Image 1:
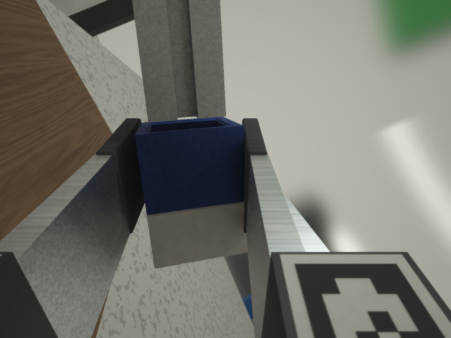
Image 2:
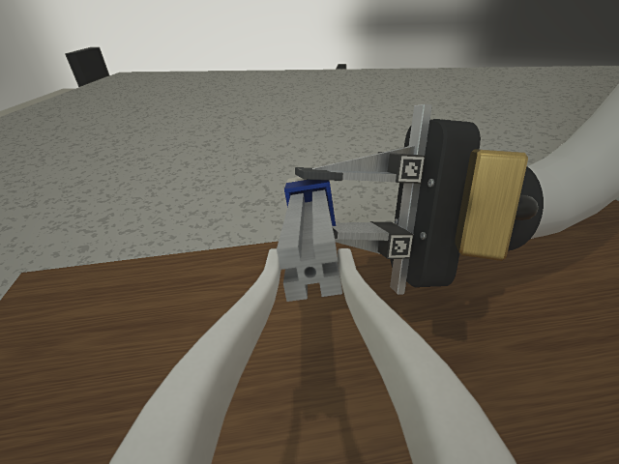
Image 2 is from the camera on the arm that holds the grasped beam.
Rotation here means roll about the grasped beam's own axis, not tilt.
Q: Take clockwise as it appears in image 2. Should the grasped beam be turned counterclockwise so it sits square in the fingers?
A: no
